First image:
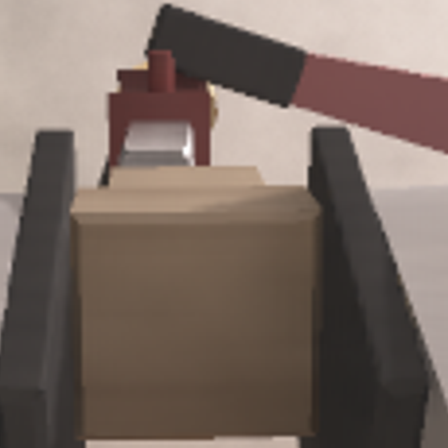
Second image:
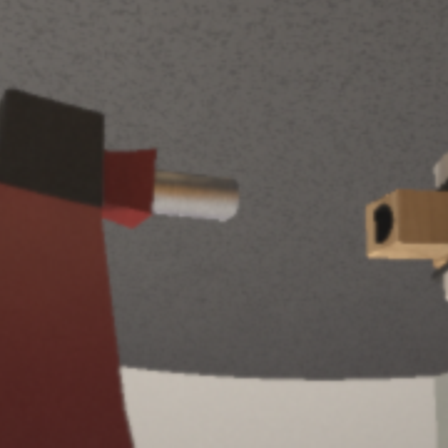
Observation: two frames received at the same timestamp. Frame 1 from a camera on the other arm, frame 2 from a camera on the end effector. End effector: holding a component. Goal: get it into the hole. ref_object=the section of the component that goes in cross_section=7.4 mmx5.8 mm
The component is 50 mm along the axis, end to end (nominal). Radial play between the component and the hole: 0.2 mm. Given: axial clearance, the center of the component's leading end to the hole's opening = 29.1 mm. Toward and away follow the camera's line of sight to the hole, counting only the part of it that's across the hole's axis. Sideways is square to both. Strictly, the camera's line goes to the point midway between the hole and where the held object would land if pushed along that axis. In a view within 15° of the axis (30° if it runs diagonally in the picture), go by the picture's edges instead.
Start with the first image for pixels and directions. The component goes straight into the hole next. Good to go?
Not yet. Tilt the component's rear end 3° down in the image, pivoting on its tip. Shift the component 2.0 mm right. Then slide it straight in.
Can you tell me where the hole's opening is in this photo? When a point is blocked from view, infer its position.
[184, 234]
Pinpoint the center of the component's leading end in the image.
[155, 169]
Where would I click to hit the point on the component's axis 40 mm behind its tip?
[164, 103]
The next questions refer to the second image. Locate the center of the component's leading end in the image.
[231, 199]
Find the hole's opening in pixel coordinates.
[381, 223]
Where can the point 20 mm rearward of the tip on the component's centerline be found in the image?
[112, 185]
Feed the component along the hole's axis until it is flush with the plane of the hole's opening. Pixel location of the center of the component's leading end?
[381, 213]
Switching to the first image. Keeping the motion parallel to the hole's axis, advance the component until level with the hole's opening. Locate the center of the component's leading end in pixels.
[157, 236]
